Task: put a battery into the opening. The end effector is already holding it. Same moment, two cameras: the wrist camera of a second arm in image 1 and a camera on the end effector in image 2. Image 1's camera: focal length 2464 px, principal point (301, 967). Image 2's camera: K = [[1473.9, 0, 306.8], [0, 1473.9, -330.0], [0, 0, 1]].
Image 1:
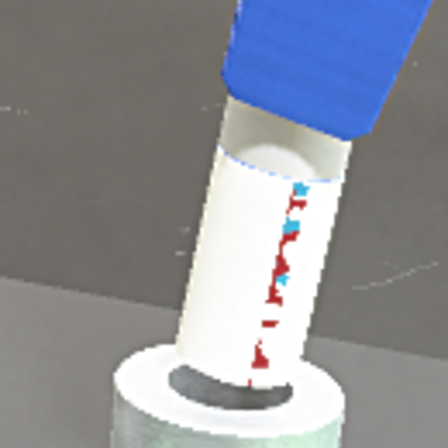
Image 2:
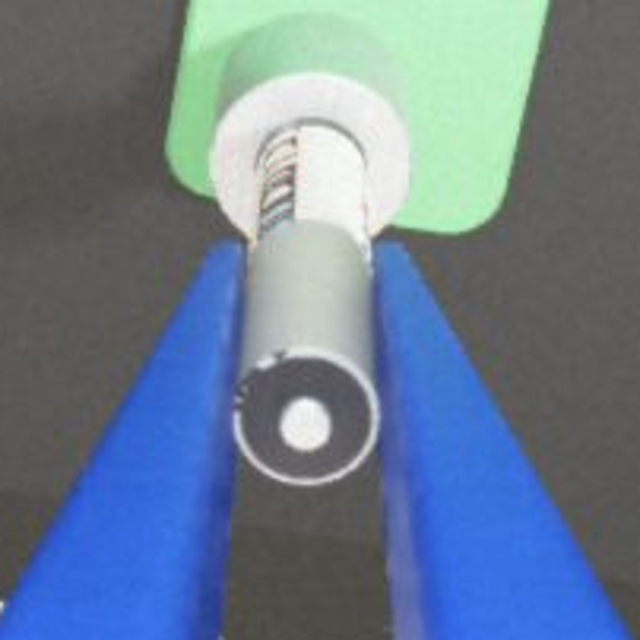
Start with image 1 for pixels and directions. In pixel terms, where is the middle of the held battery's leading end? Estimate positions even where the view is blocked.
(235, 363)

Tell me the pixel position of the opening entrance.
(230, 385)

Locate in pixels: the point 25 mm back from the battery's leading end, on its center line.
(283, 151)

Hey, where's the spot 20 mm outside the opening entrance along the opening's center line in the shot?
(247, 216)

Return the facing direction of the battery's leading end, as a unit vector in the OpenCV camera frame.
[-0.23, 0.80, 0.56]

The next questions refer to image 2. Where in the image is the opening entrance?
(310, 167)

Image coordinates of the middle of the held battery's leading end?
(311, 177)

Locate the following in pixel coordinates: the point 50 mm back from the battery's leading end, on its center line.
(305, 419)

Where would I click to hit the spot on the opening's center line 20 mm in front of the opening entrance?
(310, 262)

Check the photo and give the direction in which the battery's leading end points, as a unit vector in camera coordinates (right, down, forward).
[0.01, -0.12, 0.99]

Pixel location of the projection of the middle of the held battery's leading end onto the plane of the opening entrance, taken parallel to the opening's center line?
(311, 165)

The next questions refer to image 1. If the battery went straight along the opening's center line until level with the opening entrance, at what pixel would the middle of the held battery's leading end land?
(233, 385)

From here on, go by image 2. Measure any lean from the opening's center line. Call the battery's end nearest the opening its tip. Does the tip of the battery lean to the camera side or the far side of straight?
It leans to the far side, by 7°.

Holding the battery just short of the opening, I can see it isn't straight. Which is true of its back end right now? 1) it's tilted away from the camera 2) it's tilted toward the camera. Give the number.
2

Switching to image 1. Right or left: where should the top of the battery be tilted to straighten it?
left
